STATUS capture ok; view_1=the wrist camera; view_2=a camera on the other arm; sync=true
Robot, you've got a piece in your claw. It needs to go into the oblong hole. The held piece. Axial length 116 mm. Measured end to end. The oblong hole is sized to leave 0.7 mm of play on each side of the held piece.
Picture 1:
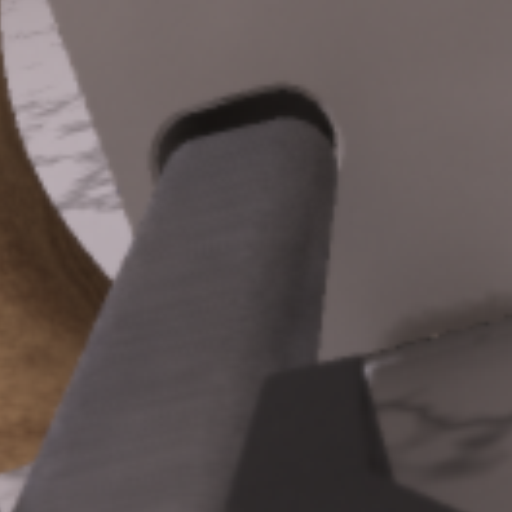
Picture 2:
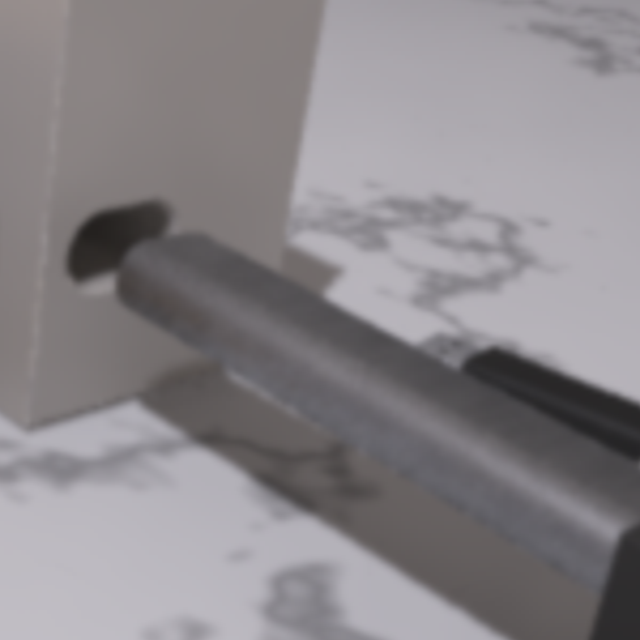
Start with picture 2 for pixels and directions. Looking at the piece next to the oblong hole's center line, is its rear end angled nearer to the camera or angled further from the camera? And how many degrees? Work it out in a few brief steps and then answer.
If it were straight, the piece would be seen about 49° from end-on
It's seen about 51° from end-on
Its rear end leans 51 - 49 = 2° further from the camera, so its leading end points nearer to the camera
Final answer: Further, 2°
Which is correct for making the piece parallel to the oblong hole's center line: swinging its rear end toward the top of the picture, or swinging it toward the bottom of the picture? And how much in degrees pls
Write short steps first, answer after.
Leading end at [165, 269]
50 mm back along its center line: [387, 396]
If it were straight, that would be at [388, 385]
The difference has a component of 10.2 px toward the bottom of the picture
At about 6.66 px/mm, that's 10.2 / 6.66 = 1.5 mm
Its rear end leans asin(1.5 / 50) = 2° that way, so its leading end points toward the top of the picture
Final answer: Up, 2°
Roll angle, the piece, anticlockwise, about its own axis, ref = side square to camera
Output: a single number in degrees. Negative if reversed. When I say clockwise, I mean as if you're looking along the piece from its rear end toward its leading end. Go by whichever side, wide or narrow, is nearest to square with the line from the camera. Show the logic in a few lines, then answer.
Across its leading end, its midline runs from [158, 303] to [171, 235]
Square to the camera, that would run from [146, 301] to [183, 237]
So it's rolled about 29° anticlockwise
Final answer: 29
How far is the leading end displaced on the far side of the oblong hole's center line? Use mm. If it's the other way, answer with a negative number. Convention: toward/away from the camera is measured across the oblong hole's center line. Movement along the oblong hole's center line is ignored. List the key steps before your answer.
Picture 2: leading end at [165, 269], oblong hole at [123, 247]
Picture 1: leading end at [250, 177], oblong hole at [246, 155]
Let g be the gap along the axis, d the offset away from picture 2's camera, and s the offset downward in picture 2
s ≈ 0.2 mm
In picture 2 it looks 8.1 mm out along the axis: 0.74 g + 0.68 d = 8.1
In picture 1 it looks 1.5 mm across the axis (right is positive): 0.98 d + 0.2 s = 1.5
Solving: g = 9.6 mm, d = 1.5 mm
Final answer: 1.5
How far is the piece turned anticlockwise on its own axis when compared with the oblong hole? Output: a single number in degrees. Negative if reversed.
-2
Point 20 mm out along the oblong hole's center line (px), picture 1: [230, 192]
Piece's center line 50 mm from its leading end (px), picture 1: [213, 309]
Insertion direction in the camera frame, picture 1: [-0.02, -0.45, 0.89]
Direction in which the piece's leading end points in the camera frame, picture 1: [-0.03, -0.48, 0.88]
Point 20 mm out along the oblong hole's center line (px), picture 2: [202, 287]
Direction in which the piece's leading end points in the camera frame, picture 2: [-0.63, -0.43, 0.65]
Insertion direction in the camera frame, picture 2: [-0.63, -0.40, 0.67]
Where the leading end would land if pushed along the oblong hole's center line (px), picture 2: [128, 250]
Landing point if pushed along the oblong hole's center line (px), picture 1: [256, 159]
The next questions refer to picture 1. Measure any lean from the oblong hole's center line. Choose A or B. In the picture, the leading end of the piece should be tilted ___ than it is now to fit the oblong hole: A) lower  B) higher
A
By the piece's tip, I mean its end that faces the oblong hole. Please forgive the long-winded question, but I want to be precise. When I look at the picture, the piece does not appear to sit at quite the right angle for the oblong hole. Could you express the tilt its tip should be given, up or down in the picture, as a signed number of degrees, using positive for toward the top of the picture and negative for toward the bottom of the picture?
-2°
